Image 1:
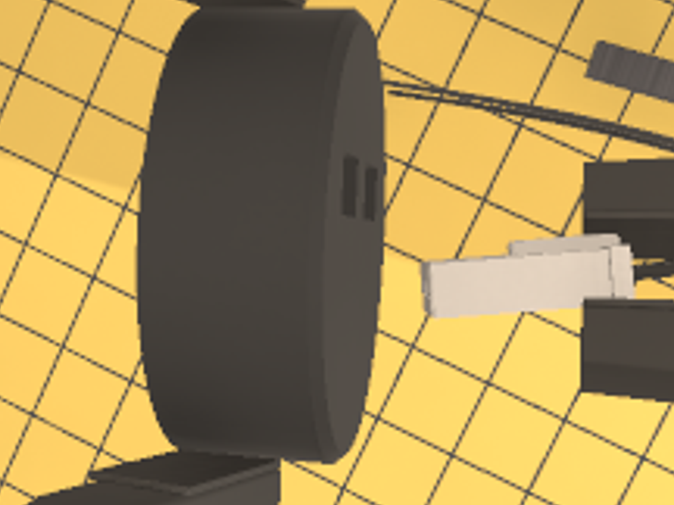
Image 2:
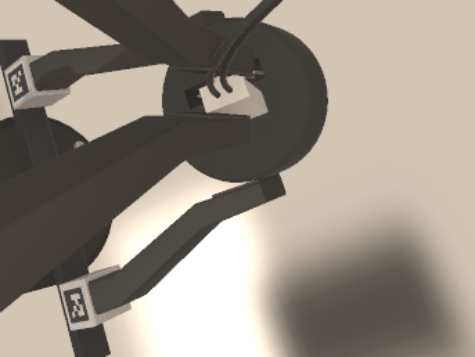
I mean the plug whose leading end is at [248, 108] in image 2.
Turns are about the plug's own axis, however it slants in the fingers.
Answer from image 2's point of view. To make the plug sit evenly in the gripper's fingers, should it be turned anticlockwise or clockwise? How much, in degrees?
Clockwise, 25 degrees
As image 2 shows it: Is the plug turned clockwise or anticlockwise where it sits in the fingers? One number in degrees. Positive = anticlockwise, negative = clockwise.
25
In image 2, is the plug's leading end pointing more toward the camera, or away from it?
Away
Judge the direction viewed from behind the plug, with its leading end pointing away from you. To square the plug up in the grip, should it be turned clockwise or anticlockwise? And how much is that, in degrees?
Clockwise, 25 degrees
